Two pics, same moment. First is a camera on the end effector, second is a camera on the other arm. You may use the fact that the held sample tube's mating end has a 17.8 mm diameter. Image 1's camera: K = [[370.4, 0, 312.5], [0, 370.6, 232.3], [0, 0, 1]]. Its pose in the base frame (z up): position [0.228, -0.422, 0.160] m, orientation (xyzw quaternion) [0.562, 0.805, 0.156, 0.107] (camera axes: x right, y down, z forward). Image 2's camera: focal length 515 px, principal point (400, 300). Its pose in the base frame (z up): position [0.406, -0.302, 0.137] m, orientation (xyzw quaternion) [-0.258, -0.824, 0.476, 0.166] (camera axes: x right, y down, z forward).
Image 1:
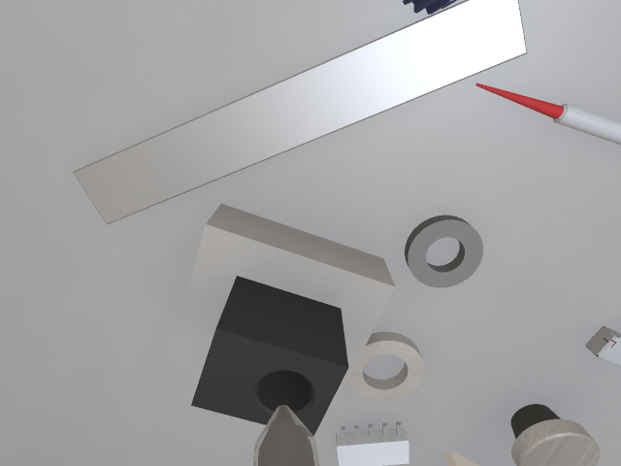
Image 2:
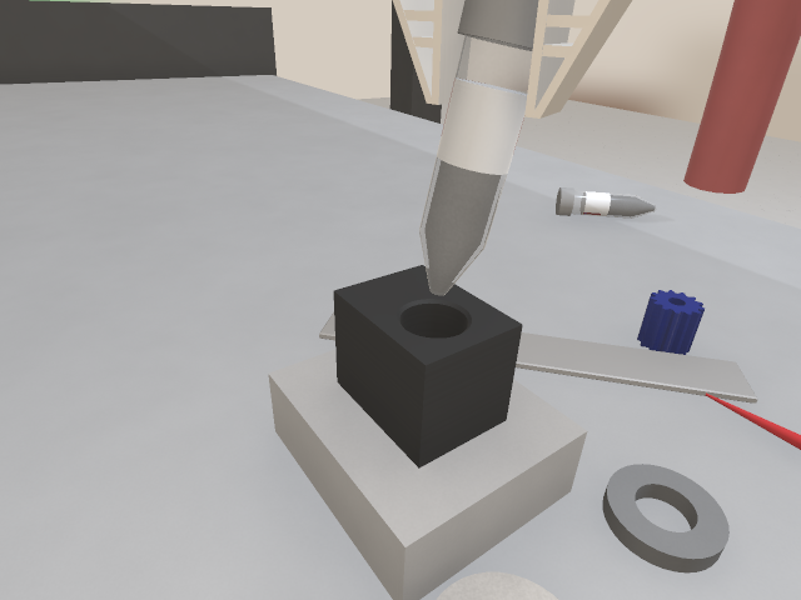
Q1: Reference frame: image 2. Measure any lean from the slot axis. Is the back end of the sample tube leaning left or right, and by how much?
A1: Right, 10°
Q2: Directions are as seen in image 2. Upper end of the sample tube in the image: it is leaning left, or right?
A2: right
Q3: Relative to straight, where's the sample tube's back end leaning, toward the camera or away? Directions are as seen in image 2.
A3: It's leaning away from the camera.
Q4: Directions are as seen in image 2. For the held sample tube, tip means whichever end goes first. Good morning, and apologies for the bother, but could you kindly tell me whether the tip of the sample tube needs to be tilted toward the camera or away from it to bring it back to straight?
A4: Away
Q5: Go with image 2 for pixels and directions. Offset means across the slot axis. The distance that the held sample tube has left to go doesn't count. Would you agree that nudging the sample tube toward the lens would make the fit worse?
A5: No
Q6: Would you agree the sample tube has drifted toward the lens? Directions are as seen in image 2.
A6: No
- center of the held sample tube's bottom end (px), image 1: (282, 410)
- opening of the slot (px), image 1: (284, 394)
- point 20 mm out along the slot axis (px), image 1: (279, 447)
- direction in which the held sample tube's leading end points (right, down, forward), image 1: [-0.12, -0.24, 0.96]
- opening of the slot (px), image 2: (434, 317)
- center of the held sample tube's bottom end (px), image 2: (437, 291)
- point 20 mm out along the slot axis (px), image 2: (438, 252)
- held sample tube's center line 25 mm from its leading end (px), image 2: (460, 205)
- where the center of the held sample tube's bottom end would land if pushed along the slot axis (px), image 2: (436, 316)
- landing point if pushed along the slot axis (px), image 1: (284, 392)
